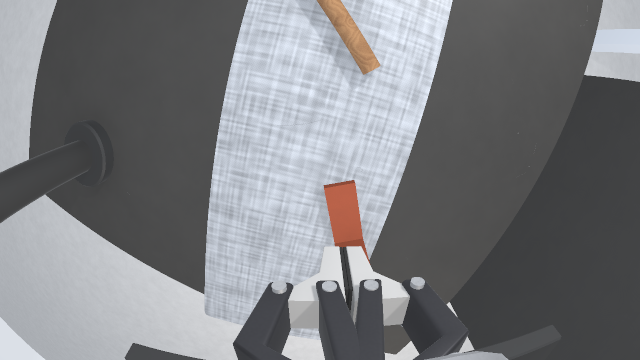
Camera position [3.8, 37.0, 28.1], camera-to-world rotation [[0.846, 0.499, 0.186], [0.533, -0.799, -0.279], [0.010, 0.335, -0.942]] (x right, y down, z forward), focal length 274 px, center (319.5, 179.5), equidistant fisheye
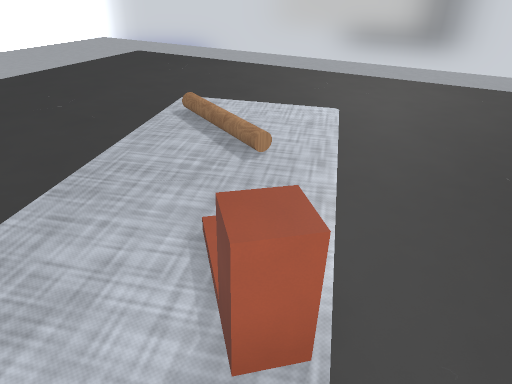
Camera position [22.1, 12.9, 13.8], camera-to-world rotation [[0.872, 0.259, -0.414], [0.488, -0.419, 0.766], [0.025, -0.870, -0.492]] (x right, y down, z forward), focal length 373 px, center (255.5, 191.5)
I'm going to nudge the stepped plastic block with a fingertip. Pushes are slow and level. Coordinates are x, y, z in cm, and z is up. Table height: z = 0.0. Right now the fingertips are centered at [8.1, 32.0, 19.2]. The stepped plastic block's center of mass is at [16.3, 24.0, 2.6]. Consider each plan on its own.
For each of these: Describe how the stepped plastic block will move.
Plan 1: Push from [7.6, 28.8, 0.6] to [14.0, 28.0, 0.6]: It slides, and turns clockwise by about 20° (seen from above).
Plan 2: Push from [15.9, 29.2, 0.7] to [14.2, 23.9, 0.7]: It slides, and turns counterclockwise by about 55° (seen from above).
